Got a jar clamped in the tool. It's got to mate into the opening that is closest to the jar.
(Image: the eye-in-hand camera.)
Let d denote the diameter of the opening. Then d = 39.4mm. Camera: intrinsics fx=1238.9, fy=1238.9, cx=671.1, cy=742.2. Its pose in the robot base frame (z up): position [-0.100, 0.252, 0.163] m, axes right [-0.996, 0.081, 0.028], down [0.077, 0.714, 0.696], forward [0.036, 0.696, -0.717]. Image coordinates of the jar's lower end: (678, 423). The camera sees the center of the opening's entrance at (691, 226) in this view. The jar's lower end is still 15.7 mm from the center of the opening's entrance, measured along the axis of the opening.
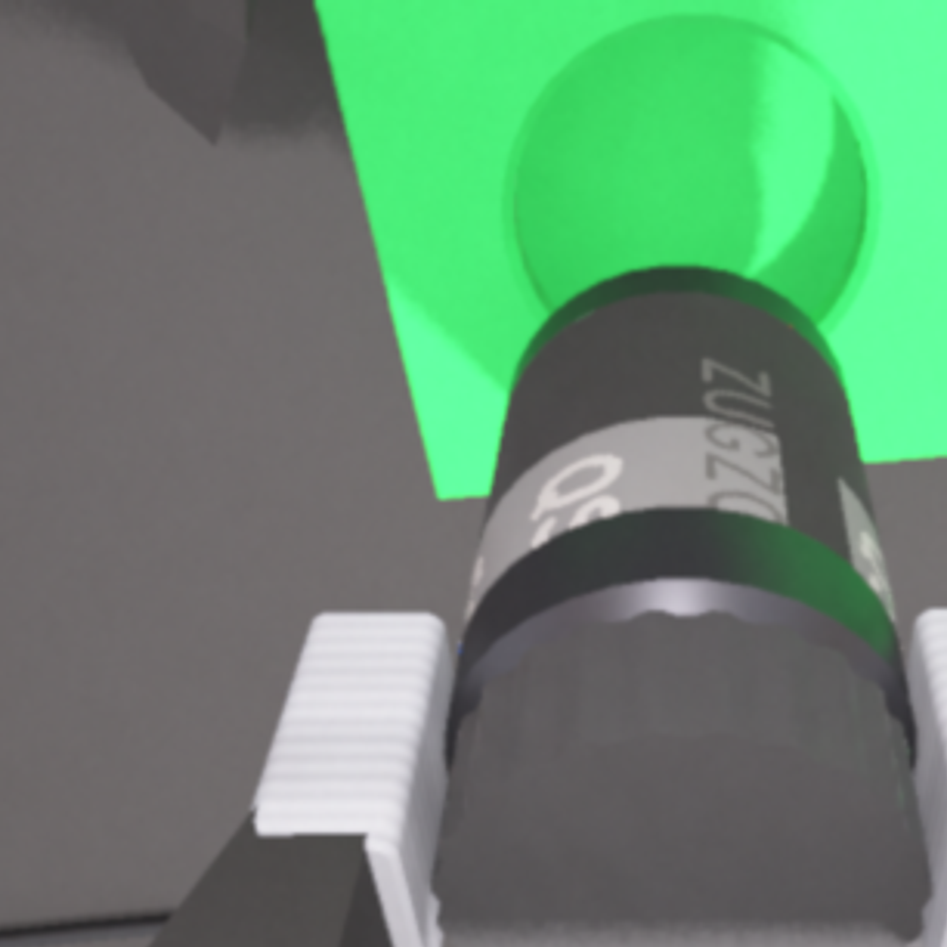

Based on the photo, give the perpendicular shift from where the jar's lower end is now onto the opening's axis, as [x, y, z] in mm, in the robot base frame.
[-3.2, -15.1, 0.0]
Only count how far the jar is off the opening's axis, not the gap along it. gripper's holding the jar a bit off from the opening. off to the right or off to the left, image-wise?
to the left
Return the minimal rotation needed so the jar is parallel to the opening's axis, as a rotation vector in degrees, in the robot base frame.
[0, -2, 0]
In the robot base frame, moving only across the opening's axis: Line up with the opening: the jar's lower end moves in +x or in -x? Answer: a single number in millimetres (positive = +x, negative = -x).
-3
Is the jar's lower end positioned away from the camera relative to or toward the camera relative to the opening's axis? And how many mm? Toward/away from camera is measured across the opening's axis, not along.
15 mm away
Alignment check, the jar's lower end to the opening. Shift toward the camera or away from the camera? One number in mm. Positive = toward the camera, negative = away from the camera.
15
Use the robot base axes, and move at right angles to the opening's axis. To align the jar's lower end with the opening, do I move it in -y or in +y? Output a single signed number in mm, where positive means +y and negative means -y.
-15
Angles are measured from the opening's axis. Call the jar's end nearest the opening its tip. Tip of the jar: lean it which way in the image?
Left
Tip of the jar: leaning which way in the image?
Right
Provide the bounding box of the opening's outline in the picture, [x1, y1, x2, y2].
[513, 27, 869, 389]
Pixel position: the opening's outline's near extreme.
(677, 28)
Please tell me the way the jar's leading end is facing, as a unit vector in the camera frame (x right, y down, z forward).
[0.00, -0.70, 0.71]
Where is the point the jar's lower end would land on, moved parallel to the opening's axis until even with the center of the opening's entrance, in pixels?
(673, 356)
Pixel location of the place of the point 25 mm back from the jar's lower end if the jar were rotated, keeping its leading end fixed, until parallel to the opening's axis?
(686, 557)
